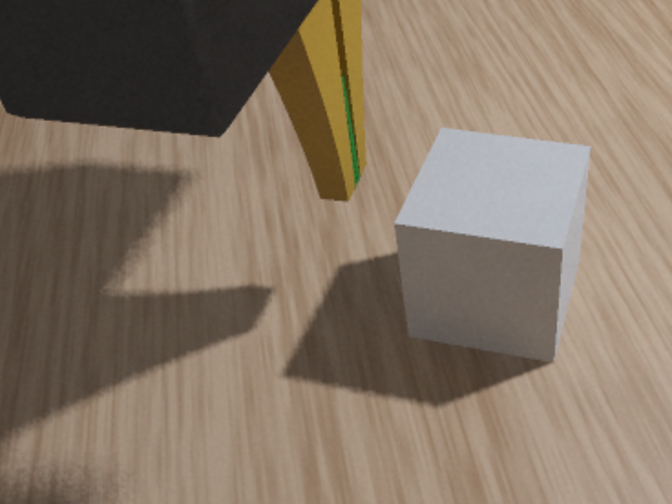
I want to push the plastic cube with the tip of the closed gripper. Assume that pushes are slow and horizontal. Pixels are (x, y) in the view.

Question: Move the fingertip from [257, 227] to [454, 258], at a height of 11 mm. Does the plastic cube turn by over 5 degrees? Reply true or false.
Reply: false
